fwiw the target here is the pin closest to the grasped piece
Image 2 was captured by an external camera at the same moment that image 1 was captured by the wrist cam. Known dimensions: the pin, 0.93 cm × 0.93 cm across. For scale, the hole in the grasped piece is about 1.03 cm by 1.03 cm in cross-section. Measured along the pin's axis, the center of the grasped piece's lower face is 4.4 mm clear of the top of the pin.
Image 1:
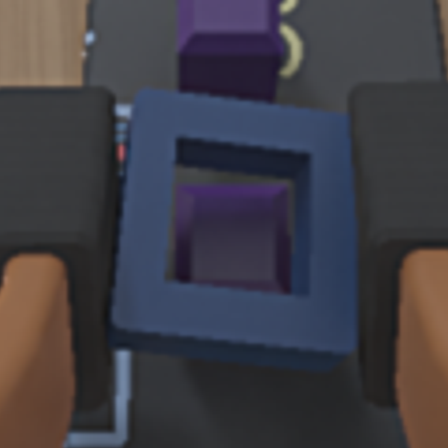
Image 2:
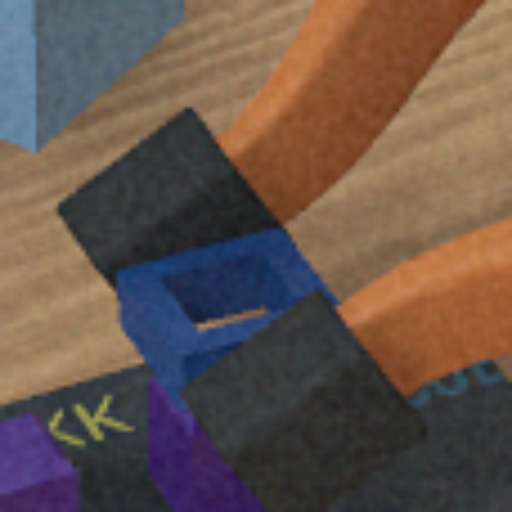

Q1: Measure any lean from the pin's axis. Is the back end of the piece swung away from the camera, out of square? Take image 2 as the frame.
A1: Yes

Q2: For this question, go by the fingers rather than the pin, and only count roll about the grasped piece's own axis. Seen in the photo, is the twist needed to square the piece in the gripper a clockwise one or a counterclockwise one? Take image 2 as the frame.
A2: It's a counterclockwise twist.

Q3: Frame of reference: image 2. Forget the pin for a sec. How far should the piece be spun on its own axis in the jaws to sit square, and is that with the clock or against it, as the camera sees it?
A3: 4 degrees against the clock

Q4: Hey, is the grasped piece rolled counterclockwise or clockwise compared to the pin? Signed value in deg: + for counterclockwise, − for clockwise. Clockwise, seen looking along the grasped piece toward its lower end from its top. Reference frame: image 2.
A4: -4

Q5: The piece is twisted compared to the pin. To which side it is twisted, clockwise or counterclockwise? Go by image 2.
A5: Clockwise

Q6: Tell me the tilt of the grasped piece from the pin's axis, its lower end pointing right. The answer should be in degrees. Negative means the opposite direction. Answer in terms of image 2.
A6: 3

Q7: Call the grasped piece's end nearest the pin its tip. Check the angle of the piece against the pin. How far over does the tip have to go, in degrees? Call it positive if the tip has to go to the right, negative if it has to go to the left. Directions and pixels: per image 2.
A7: -3°
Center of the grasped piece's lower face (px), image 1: [225, 240]
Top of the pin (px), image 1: [233, 237]
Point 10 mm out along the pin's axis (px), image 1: [239, 195]
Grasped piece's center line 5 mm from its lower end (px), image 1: [238, 219]
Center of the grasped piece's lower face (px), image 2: [233, 347]
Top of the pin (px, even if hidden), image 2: [214, 382]
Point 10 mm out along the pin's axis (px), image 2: [215, 301]
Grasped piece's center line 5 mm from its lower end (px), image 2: [230, 302]
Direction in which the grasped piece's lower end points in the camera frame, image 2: [0.03, 0.87, 0.49]
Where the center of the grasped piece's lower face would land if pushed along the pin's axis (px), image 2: [232, 382]
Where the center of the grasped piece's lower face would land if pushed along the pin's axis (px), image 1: [223, 257]
